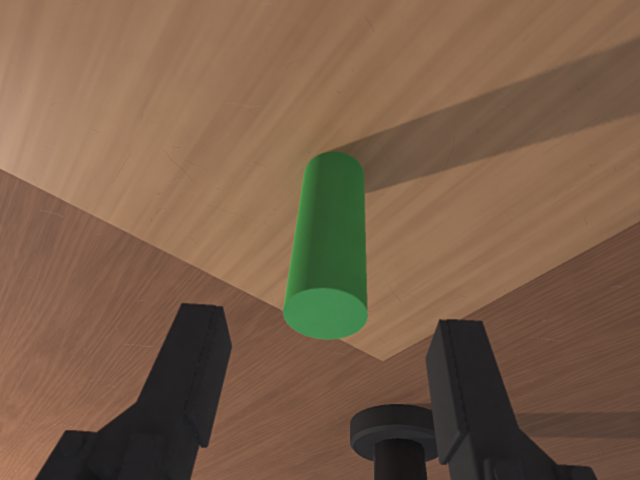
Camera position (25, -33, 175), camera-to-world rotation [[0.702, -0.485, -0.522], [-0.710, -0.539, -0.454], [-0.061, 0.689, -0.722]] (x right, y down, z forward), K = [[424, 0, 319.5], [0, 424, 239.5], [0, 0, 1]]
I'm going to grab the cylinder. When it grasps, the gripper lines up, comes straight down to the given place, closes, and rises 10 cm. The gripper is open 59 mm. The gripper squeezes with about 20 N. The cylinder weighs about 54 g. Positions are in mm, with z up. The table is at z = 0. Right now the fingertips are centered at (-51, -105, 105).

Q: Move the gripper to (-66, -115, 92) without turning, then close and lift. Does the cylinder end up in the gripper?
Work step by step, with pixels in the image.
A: Open fingertips: (233, 324) and (405, 334)
Their height above the table: 92 mm
Way in: clear.
Between the pads: nothing. They close 7 mm short of it.
Answer: No.
